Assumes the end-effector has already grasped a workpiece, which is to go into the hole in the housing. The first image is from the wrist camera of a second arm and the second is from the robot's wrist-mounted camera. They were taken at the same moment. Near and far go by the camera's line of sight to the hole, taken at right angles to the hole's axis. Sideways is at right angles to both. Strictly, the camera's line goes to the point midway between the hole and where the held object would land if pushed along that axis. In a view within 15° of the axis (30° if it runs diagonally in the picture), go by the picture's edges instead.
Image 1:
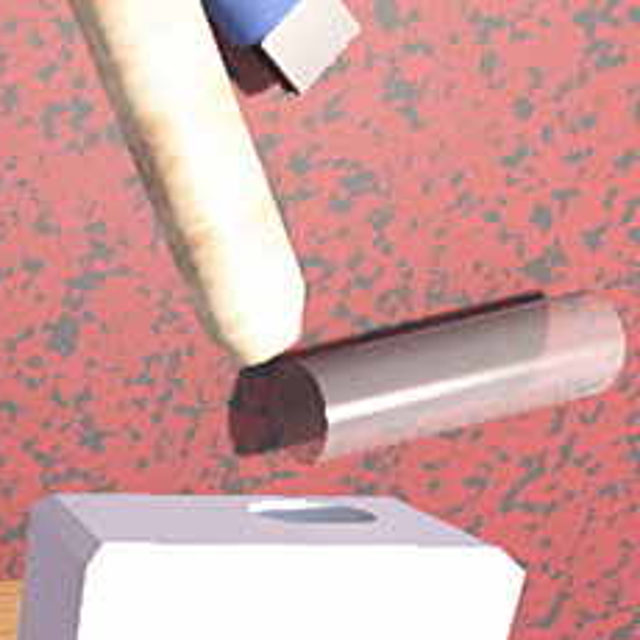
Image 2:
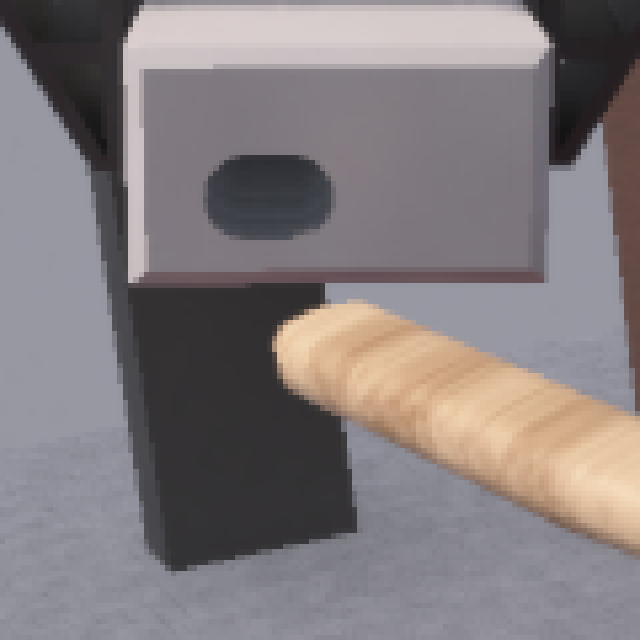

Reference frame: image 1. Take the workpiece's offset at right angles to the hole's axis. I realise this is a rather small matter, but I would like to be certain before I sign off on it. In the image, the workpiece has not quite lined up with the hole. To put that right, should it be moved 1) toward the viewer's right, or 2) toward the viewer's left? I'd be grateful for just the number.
1
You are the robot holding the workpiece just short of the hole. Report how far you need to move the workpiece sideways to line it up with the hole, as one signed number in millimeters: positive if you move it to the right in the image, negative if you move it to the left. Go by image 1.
+6 mm
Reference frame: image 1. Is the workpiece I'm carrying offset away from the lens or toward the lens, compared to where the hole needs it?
It's offset away from the lens.
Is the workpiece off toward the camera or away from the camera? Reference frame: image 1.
away from the camera
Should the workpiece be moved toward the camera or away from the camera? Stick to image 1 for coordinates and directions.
toward the camera
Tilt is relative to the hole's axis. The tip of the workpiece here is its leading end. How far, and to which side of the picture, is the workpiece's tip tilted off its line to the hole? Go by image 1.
27° to the right
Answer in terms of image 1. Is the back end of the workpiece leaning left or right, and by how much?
Left, 27°
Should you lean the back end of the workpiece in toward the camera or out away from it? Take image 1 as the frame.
away
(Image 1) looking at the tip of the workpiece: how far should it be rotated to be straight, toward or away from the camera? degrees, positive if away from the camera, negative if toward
-14°
